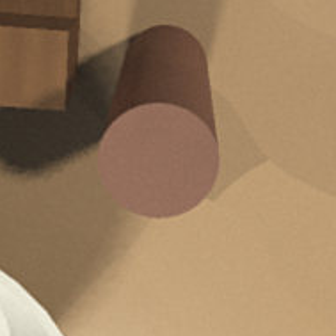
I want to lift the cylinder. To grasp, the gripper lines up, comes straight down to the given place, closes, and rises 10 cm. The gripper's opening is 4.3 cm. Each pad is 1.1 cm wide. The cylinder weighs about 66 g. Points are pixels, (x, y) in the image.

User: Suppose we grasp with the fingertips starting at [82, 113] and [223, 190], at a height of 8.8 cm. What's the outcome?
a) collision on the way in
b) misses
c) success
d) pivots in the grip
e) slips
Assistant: c
